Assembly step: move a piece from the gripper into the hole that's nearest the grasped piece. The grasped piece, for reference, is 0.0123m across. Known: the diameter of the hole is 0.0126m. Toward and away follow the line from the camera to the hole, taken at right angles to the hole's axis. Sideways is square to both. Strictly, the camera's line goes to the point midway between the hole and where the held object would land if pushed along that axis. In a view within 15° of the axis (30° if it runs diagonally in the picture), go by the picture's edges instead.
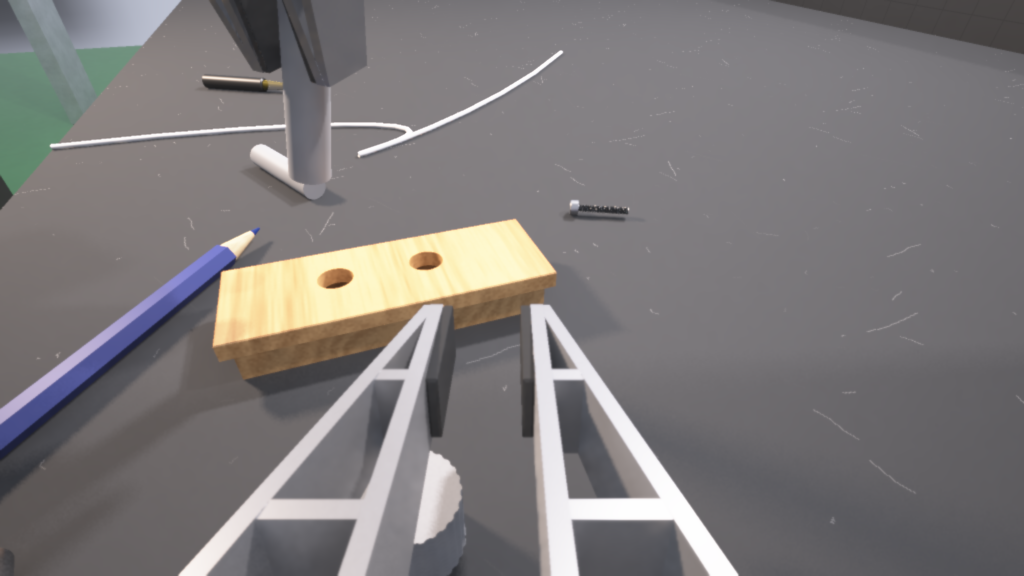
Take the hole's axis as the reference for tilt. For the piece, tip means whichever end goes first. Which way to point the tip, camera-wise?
Toward the camera.

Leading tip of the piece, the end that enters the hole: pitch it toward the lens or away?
Toward the lens

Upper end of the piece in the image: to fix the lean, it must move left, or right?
left

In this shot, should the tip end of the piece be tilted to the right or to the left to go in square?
It should be tilted to the right.
